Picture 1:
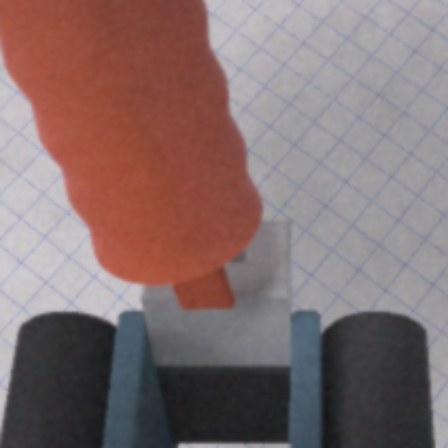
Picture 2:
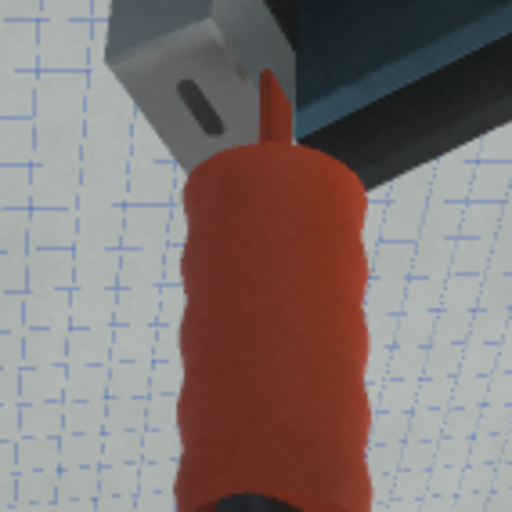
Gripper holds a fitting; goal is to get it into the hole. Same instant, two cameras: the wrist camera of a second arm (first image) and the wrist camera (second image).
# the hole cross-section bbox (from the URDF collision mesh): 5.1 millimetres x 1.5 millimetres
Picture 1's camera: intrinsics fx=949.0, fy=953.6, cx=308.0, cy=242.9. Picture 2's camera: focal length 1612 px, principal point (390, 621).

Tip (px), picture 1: (208, 305)
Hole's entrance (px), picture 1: (218, 254)
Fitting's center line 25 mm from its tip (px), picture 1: (101, 20)
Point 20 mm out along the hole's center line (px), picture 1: (196, 50)
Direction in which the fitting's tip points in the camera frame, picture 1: [0.17, 0.70, 0.70]
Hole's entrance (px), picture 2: (200, 108)
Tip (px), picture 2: (276, 90)
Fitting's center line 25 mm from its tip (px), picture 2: (274, 428)
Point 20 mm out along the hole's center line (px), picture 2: (183, 334)
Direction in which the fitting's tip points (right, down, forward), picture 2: [-0.02, -0.93, 0.36]
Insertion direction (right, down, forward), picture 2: [-0.01, -0.85, 0.53]
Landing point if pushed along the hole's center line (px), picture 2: (276, 85)
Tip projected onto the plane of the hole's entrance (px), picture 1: (209, 309)
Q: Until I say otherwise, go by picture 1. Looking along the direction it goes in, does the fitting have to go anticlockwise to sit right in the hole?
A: Yes
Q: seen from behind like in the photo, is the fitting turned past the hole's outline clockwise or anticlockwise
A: clockwise
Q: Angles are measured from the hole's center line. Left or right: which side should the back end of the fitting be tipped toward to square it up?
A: Right
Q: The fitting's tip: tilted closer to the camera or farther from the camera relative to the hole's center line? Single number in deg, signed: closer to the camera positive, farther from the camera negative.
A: +5.2
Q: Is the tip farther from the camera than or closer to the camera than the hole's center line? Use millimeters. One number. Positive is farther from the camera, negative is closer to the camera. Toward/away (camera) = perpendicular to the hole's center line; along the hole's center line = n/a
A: -5
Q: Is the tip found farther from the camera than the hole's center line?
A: No
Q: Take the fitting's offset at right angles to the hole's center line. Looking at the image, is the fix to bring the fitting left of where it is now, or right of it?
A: The fix is to bring it right.
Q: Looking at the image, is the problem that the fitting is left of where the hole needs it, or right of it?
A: It's left of it.
